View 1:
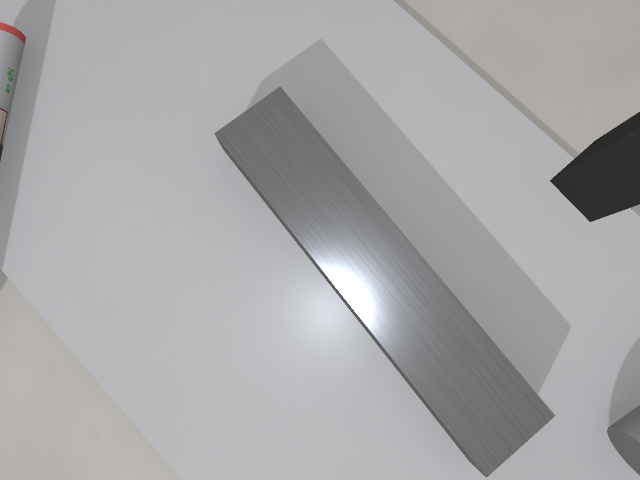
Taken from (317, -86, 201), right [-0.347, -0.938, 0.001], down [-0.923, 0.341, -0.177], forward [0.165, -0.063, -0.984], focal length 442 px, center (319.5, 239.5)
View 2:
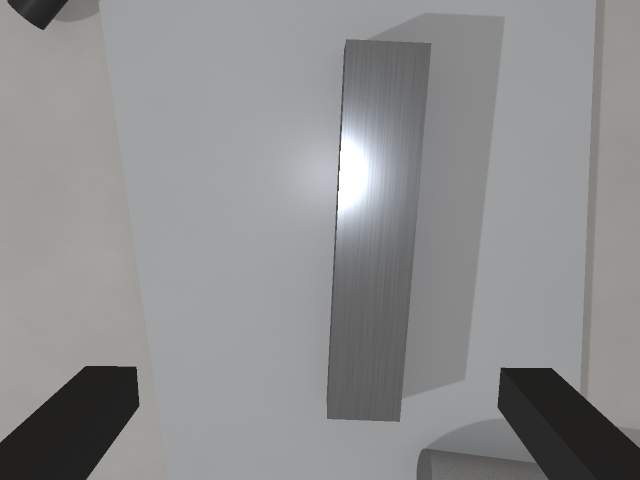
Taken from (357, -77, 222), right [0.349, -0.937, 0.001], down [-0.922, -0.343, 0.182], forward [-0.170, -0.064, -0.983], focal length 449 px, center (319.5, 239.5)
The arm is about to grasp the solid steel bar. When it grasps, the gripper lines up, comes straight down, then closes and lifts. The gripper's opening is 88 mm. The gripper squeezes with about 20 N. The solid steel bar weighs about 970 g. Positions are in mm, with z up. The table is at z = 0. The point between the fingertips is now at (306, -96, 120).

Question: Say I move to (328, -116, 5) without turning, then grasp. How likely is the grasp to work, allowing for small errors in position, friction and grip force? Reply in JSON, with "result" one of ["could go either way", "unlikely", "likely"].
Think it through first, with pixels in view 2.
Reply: Open fingertips: (284, 241) and (463, 242)
Their height above the table: 5 mm
Way in: clear.
The fingers overlap it by 14 mm from their tips.
Width at the pads: 36 mm
Once gripped, the pads press on it head-on.
Weight: about 970 g
Center of mass: (372, 241), 1 mm horizontally from the middle of where it's gripped
The pads can hold that.
Answer: {"result": "likely"}

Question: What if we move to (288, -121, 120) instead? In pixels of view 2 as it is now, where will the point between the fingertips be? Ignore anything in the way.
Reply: (385, 475)

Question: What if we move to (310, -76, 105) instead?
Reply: (257, 320)

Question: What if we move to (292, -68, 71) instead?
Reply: (232, 322)
